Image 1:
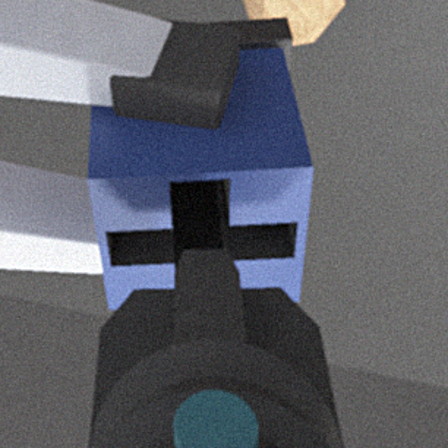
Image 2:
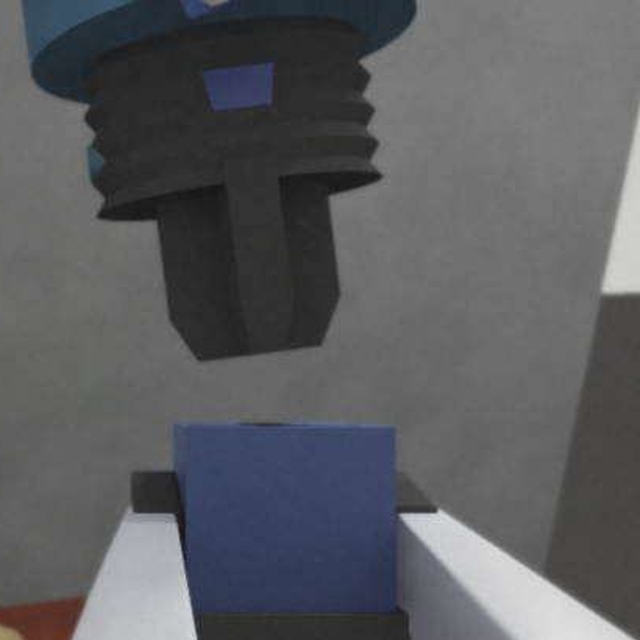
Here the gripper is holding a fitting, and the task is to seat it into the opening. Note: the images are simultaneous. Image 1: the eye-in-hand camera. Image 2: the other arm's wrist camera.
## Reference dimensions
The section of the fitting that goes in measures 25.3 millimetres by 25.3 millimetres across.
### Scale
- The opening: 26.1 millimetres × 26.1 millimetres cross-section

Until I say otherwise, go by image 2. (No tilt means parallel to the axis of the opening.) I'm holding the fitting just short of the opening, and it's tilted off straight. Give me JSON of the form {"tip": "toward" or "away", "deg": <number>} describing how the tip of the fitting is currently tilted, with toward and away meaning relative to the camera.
{"tip": "away", "deg": 4}

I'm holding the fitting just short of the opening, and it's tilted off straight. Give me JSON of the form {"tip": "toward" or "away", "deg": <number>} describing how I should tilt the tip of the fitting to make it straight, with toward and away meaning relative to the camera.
{"tip": "toward", "deg": 4}

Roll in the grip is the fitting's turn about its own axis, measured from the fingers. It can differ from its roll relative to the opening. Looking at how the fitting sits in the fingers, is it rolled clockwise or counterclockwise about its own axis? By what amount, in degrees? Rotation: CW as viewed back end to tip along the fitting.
0°

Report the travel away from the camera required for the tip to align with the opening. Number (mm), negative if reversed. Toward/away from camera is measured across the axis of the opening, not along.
0.4

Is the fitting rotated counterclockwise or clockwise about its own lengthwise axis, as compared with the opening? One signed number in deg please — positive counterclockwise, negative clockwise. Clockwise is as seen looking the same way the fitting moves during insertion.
0

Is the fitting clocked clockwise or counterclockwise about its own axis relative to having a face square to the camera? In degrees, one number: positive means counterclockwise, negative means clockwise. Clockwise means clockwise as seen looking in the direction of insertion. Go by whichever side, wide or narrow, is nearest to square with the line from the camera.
9
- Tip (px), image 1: (207, 302)
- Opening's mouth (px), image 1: (201, 245)
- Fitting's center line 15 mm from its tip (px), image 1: (211, 405)
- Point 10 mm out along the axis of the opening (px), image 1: (207, 306)
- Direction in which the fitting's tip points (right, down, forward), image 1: [0.07, -0.55, 0.83]
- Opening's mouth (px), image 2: (272, 424)
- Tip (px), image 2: (258, 354)
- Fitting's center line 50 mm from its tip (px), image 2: (217, 28)
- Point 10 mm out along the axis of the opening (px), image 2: (271, 359)
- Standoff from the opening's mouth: 10.8 mm
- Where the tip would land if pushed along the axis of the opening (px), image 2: (258, 424)
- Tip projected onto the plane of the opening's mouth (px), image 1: (200, 235)
